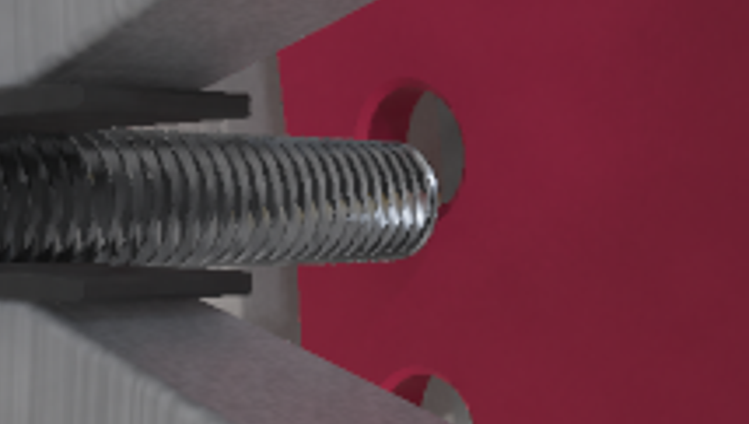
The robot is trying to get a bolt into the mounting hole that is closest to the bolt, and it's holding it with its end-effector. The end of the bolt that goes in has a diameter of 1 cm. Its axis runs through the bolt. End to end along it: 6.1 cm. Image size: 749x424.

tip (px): (397, 201)
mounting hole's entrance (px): (408, 152)
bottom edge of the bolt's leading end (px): (403, 259)
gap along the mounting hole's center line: 1.6 mm
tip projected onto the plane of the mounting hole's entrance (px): (408, 198)

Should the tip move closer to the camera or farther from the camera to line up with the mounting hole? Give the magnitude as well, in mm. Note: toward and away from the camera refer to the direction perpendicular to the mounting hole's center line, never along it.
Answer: 0.9 mm closer

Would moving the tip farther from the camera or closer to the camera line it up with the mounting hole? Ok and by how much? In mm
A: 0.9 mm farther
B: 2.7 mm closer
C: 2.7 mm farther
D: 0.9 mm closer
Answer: D

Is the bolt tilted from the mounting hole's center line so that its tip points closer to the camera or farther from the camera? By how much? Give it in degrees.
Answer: 1° farther

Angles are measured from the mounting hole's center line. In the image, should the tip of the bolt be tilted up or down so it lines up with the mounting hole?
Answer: up

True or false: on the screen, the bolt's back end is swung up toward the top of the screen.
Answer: True
